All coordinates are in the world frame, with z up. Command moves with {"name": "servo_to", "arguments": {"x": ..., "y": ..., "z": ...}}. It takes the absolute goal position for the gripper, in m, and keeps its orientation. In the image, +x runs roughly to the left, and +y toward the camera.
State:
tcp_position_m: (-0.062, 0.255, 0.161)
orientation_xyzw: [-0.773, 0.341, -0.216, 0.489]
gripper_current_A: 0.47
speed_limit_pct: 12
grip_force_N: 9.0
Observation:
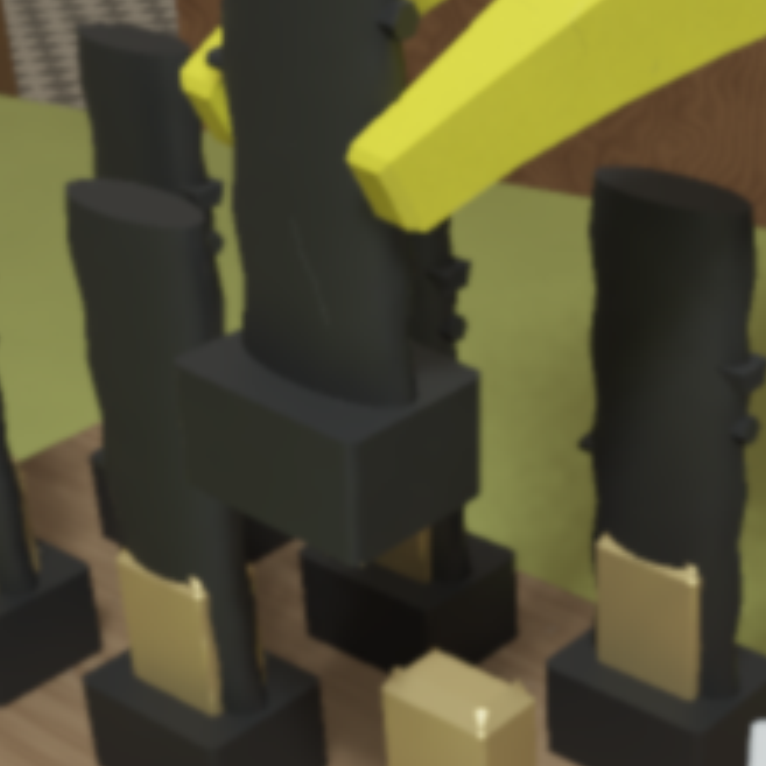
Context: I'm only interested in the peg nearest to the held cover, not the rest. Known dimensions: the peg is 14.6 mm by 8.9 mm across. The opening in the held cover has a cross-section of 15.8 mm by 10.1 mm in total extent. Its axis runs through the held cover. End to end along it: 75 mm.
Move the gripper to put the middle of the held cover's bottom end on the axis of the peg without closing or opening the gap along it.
{"name": "servo_to", "arguments": {"x": -0.073, "y": 0.255, "z": 0.161}}
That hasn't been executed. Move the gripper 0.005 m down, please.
{"name": "servo_to", "arguments": {"x": -0.062, "y": 0.255, "z": 0.156}}
